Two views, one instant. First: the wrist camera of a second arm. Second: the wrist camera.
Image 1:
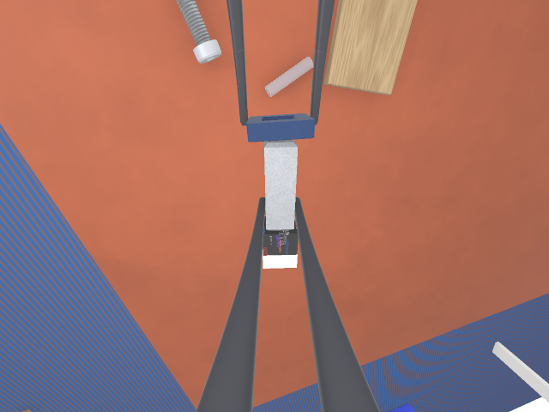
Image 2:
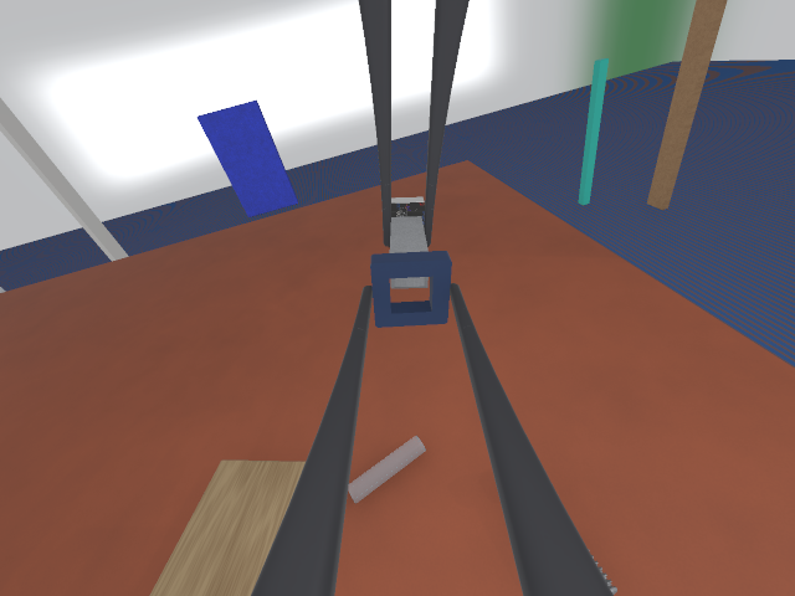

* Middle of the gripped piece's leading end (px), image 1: [279, 134]
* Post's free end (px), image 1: [280, 139]
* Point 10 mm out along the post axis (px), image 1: [280, 118]
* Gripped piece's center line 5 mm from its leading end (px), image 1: [279, 124]
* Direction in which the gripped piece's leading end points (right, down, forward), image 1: [0.05, 0.89, 0.45]
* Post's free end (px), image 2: [409, 274]
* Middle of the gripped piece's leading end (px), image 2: [409, 285]
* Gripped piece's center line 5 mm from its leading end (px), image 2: [410, 291]
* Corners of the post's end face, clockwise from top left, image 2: [394, 261], [424, 260], [423, 286], [395, 287]
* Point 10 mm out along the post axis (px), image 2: [410, 285]
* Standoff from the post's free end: 1.5 mm
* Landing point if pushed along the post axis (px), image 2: [409, 283]
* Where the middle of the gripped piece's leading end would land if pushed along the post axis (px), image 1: [279, 137]
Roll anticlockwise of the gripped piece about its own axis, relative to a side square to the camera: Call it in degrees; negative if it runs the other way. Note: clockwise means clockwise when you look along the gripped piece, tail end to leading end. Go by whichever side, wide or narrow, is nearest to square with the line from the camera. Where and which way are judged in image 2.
-7.1
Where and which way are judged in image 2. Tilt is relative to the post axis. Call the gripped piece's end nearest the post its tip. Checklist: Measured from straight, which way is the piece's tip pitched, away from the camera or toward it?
The tip is pitched 2.3° toward the camera.
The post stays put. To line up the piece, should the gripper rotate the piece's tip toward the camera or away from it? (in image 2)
Rotate the tip 2.3° away from the camera.
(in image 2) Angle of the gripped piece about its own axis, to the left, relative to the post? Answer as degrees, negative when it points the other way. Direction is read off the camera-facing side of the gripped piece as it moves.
0.0
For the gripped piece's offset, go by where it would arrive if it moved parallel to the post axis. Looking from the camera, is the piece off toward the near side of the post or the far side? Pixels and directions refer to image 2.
Far side
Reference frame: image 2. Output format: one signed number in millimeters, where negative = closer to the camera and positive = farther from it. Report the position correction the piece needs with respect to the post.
-4.6
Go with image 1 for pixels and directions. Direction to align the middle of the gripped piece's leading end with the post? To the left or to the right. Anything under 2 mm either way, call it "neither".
neither
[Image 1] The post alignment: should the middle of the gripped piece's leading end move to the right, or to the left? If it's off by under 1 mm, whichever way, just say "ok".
ok
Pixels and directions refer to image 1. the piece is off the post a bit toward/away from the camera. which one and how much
away, 4.6 mm
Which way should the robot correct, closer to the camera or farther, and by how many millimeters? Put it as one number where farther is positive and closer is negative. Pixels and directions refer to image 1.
-4.6 mm
